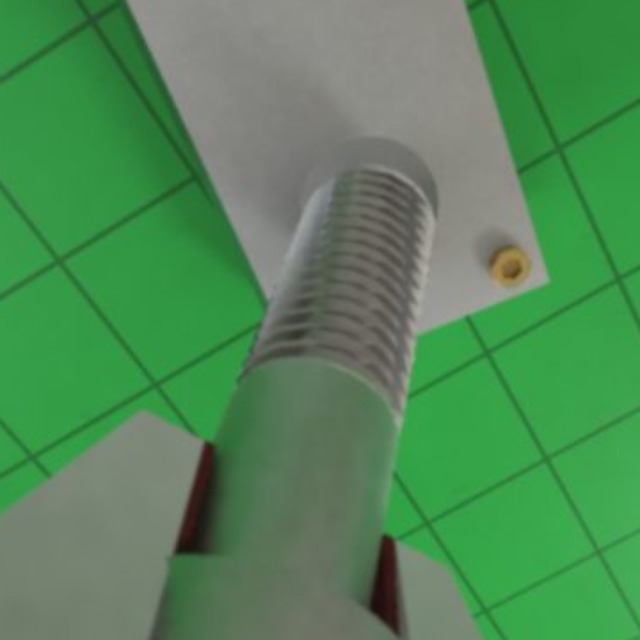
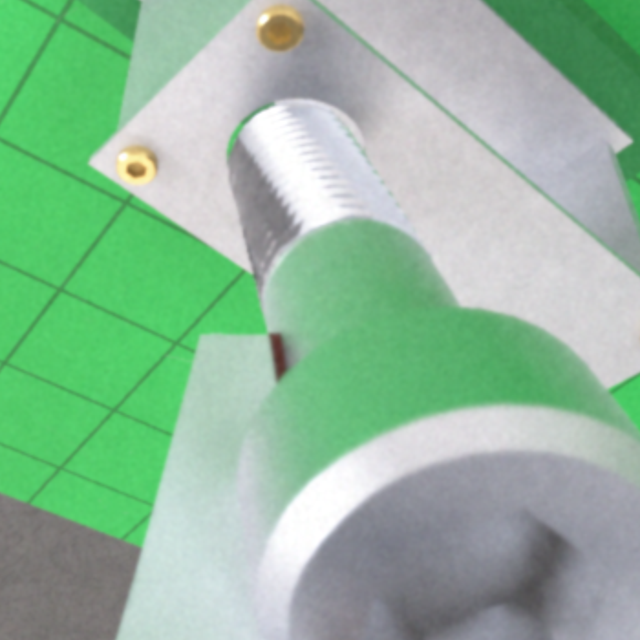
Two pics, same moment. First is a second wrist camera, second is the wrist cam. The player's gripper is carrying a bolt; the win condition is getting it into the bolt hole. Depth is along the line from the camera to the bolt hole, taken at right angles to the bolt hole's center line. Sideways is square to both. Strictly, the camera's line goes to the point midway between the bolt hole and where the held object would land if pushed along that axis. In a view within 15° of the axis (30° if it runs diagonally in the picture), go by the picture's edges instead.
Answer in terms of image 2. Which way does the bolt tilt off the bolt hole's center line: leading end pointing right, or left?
left
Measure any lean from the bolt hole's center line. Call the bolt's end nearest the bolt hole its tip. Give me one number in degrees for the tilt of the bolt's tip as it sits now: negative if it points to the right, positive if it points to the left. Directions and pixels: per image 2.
+8°
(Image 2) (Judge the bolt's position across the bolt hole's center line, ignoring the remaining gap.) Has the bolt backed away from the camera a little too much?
No
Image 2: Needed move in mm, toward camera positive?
-1.3 mm
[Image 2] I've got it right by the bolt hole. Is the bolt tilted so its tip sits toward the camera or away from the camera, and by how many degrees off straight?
Tip away from the camera, 18°
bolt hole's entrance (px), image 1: (369, 207)
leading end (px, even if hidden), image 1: (371, 222)
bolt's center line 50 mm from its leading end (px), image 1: (307, 446)
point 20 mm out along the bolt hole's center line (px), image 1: (387, 246)
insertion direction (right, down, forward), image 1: [-0.12, -0.45, 0.89]
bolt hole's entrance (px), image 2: (295, 157)
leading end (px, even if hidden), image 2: (292, 163)
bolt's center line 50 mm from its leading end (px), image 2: (356, 314)
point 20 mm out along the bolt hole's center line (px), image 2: (296, 244)
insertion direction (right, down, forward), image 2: [0.08, -0.70, 0.71]
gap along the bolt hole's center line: 3.2 mm
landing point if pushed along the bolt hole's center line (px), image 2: (292, 150)
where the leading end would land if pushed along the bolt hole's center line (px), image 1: (368, 216)
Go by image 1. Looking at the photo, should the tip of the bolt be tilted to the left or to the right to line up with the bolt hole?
To the left.
